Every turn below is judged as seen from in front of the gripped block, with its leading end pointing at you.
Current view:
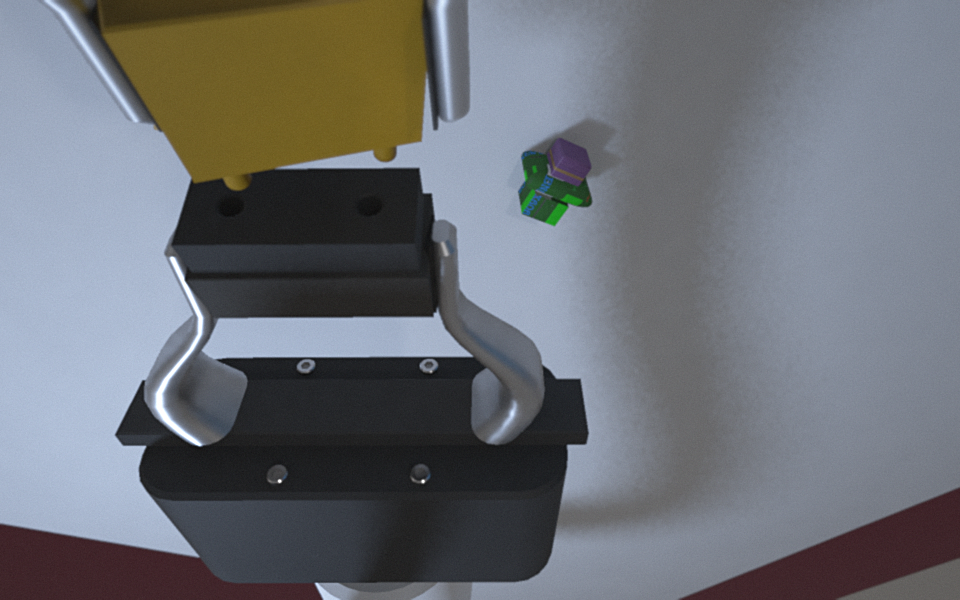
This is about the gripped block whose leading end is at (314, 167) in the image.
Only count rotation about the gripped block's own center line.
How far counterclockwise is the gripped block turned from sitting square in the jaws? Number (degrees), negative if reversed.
-16.6

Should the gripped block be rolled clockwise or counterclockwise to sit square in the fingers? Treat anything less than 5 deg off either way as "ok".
Counterclockwise
